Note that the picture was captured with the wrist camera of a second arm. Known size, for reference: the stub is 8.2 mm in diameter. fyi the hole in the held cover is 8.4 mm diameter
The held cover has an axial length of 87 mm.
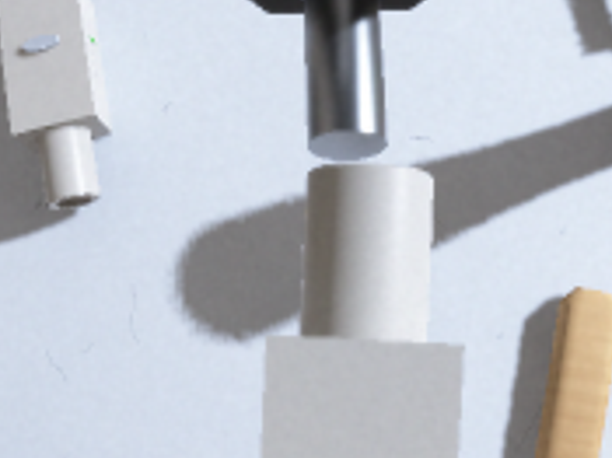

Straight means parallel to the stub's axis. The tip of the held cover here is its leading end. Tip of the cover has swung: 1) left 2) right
2
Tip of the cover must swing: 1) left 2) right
1
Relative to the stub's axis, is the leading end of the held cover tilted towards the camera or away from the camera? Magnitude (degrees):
towards, 10°
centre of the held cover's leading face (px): (370, 174)
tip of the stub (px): (347, 146)
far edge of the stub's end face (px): (348, 160)
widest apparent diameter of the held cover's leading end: 126 px
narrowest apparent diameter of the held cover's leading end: 24 px
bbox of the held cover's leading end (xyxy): [307, 161, 433, 186]
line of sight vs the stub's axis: 67°
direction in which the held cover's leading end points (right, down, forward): [0.05, -1.00, -0.07]
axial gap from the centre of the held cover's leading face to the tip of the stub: 3.4 mm
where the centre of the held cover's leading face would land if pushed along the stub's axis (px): (368, 143)
